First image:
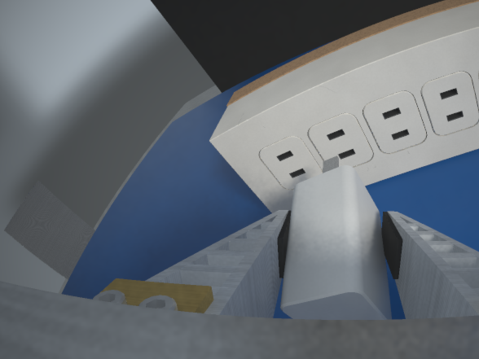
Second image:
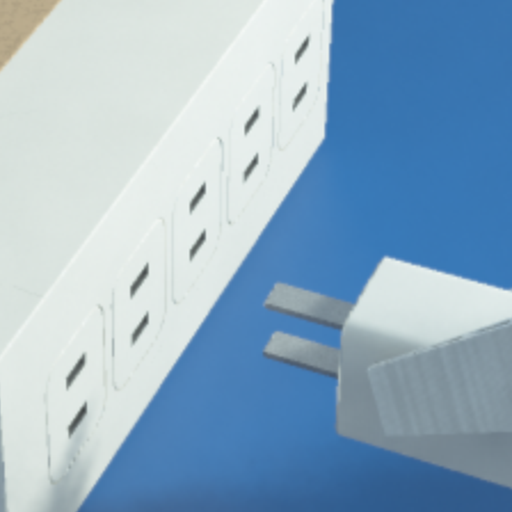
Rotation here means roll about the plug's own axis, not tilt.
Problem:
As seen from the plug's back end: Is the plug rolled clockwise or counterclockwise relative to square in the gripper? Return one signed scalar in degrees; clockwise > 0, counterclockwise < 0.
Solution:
-28
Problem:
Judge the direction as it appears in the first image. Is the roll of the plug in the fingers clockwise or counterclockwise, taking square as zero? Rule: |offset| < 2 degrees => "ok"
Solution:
counterclockwise
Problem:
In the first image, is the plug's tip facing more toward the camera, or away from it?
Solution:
away
